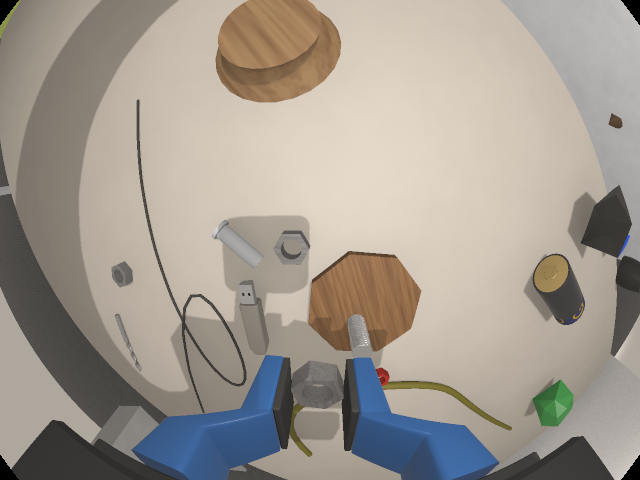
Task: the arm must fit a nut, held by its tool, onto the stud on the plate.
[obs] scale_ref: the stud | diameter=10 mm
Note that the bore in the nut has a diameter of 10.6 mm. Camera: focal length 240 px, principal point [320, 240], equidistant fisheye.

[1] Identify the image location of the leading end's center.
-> [318, 377]

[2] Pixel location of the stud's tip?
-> [362, 352]

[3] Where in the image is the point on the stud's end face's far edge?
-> [362, 360]

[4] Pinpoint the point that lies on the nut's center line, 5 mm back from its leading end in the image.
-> [318, 387]

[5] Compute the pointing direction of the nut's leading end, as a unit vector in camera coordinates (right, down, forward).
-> [0.02, -0.23, 0.97]

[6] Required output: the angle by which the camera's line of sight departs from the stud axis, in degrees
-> 41 deg

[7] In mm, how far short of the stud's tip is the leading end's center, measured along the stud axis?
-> 25.4 mm

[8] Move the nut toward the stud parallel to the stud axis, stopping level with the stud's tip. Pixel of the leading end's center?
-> [320, 336]

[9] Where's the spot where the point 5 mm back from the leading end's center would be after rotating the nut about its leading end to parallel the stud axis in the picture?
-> [318, 387]

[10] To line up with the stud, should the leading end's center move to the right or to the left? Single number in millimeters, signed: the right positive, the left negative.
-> 18.6

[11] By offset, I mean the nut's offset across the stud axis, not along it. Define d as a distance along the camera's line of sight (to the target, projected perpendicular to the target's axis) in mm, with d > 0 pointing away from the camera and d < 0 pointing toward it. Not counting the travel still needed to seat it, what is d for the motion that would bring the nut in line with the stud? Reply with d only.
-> 11.9
